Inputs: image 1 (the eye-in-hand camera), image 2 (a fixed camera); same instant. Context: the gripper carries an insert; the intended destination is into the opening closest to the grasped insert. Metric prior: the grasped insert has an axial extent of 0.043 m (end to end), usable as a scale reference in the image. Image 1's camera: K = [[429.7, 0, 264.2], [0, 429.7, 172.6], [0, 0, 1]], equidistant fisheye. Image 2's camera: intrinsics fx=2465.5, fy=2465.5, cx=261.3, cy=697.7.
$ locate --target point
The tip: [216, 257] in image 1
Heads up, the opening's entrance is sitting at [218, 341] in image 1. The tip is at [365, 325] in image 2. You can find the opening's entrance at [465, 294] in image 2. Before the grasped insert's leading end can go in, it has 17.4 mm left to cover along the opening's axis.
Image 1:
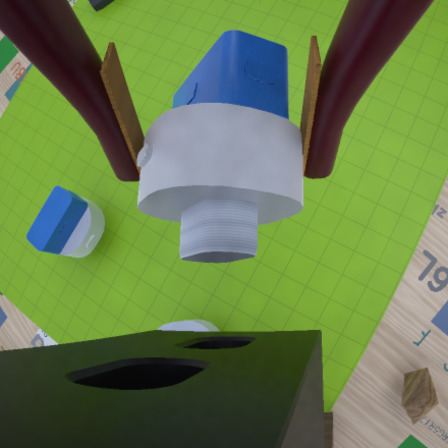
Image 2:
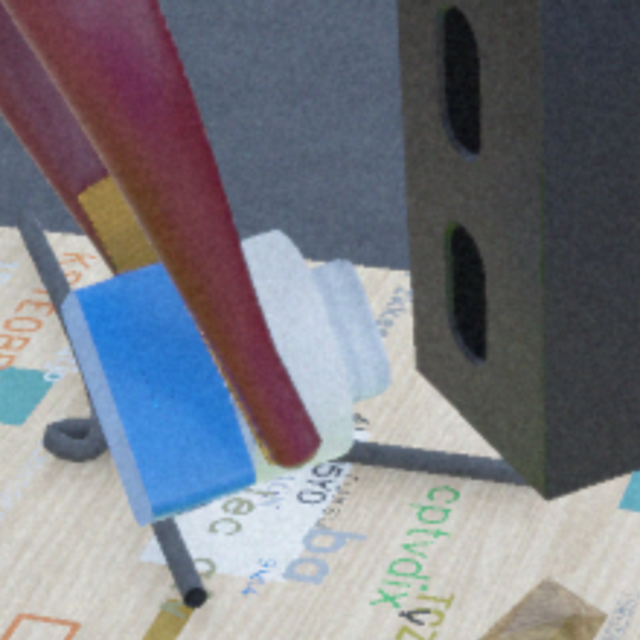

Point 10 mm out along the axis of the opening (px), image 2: [408, 312]

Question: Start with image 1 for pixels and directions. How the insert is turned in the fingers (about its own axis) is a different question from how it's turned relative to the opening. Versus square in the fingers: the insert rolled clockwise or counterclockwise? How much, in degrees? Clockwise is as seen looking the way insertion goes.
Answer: Counterclockwise, 28.7 deg
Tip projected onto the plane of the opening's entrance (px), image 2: [465, 294]
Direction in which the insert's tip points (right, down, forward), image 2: [0.92, -0.33, 0.21]
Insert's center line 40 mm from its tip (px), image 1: [224, 86]
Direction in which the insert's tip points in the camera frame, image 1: [-0.01, 0.95, -0.31]
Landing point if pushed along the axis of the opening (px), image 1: [218, 341]

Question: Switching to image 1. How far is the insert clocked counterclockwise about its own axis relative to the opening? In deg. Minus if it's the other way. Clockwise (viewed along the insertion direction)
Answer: 39.0

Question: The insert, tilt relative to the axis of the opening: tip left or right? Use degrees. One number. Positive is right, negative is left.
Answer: -2.6

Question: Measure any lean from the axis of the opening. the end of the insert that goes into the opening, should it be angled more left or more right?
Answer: right

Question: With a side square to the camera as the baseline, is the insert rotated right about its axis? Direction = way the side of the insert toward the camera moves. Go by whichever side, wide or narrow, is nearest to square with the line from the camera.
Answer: Yes
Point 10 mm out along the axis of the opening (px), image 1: [216, 293]

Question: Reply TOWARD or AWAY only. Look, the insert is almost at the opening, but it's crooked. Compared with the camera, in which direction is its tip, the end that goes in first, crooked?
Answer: TOWARD

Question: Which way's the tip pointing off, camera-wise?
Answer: Toward the camera.
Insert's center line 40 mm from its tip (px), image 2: [123, 404]

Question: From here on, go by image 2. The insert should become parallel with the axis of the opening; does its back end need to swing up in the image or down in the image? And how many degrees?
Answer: Up, 1.1 deg
